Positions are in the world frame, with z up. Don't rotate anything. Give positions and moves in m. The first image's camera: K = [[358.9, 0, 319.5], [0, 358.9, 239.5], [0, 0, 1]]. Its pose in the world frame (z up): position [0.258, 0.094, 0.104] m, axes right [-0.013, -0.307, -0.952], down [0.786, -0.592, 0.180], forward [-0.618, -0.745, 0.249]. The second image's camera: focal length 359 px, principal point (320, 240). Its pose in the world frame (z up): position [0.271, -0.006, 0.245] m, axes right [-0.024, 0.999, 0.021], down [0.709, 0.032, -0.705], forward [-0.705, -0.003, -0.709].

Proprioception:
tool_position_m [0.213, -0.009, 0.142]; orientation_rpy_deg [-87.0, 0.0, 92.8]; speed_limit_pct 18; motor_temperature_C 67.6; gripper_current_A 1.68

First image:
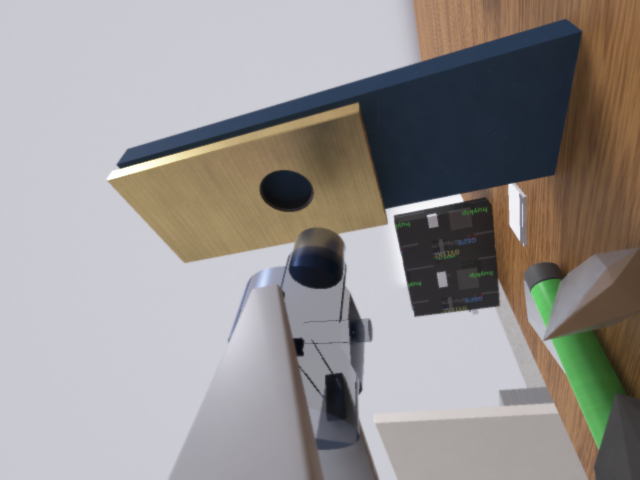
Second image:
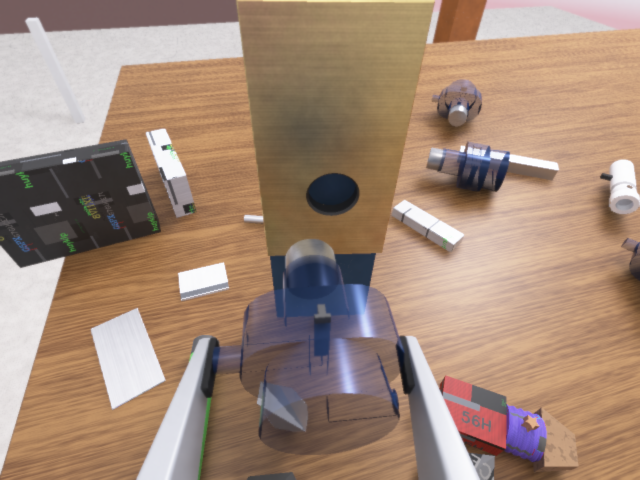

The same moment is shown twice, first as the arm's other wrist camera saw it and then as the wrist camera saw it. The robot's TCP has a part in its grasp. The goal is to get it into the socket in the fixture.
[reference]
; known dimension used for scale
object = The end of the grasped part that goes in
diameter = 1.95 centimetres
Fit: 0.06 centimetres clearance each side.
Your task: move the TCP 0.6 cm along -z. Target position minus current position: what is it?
[0.000, 0.000, -0.006]

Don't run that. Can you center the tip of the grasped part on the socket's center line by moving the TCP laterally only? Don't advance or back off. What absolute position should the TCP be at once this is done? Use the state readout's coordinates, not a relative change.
[0.212, 0.001, 0.154]
